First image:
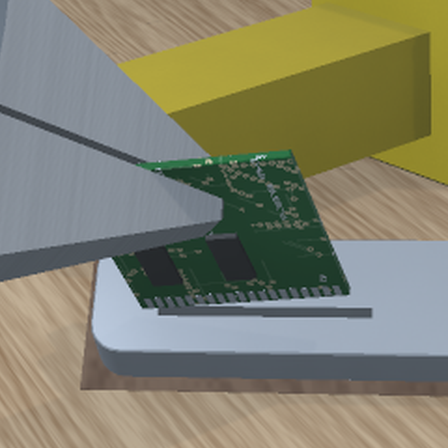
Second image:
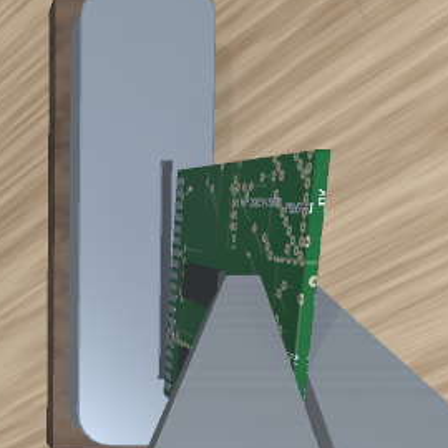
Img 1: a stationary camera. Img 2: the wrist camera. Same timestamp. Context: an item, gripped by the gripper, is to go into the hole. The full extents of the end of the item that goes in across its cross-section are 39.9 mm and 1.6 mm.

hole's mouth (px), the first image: (263, 311)
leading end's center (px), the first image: (245, 299)
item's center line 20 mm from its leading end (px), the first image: (217, 244)
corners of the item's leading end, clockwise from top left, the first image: (144, 302), (350, 288), (349, 295), (143, 309)
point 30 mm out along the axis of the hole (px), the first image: (248, 230)
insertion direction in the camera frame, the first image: [0.18, 0.52, 0.84]
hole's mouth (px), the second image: (164, 270)
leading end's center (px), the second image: (174, 285)
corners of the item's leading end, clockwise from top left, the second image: (177, 170), (186, 170), (171, 392), (163, 392)
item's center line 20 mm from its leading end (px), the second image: (215, 300)
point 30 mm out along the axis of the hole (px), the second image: (230, 256)
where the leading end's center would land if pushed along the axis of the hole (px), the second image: (165, 286)
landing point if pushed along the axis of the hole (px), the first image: (247, 312)

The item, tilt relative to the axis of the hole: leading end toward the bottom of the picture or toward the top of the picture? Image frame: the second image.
up

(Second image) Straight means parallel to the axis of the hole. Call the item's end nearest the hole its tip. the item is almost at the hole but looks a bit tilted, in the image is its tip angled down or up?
its tip is angled up.

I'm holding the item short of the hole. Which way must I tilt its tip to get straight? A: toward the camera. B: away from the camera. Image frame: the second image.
A

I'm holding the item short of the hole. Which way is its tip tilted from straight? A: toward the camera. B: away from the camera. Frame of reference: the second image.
B
